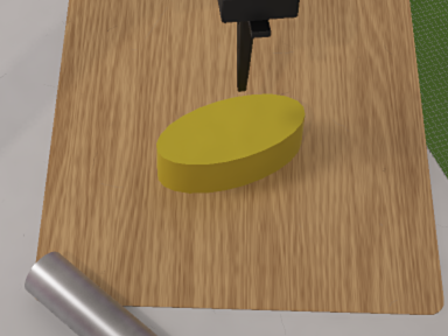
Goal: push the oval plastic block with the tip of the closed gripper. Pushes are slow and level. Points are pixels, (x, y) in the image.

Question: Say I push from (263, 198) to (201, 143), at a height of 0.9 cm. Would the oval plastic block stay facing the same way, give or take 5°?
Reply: No.
